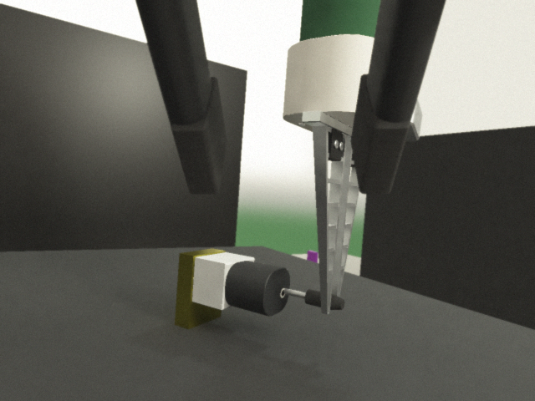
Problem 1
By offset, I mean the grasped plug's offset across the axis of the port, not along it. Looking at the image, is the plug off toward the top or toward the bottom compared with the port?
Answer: It's off toward the top of the image.
